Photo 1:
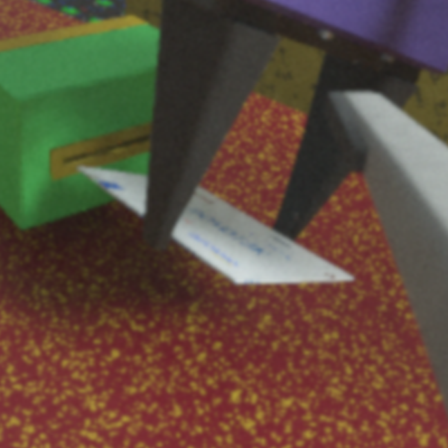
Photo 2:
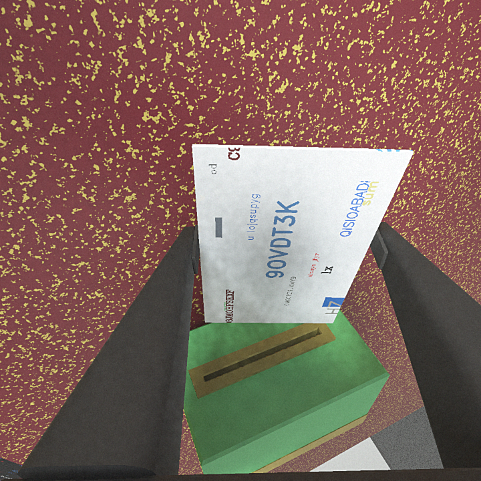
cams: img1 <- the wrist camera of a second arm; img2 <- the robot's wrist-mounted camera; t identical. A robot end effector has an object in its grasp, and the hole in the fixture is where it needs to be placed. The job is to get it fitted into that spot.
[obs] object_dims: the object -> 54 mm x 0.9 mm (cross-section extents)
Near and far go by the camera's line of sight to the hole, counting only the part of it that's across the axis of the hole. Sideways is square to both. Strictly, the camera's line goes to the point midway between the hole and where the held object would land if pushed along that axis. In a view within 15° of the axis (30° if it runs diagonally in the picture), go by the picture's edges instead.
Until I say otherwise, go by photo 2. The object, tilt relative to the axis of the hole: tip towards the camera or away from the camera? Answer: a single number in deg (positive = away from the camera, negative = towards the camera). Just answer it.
+4
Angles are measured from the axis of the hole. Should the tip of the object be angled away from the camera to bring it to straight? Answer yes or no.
no
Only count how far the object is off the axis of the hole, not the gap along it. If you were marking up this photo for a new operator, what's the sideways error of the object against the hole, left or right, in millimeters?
Right, 1 mm
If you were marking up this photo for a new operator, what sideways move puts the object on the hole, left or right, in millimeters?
Left, 1 mm
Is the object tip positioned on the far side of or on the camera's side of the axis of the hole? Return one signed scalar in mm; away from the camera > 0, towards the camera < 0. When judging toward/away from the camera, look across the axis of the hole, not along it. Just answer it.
+7
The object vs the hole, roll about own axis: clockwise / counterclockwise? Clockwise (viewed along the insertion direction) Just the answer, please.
Clockwise
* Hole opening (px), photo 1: (126,144)
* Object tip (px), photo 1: (137,175)
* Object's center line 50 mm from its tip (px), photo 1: (222,231)
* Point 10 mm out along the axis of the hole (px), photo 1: (141,155)
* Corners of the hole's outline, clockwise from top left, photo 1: (63,159), (184,125), (183,130), (63,165)
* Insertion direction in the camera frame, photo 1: [-0.56, -0.33, 0.76]
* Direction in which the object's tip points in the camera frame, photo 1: [-0.55, -0.24, 0.80]
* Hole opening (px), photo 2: (264,353)
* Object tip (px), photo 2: (269,322)
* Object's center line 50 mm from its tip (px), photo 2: (284,244)
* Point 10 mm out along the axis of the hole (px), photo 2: (265,341)
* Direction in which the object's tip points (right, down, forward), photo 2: [-0.04, 0.66, 0.75]
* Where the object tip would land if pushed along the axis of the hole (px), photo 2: (268,339)
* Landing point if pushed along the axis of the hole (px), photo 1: (116,159)
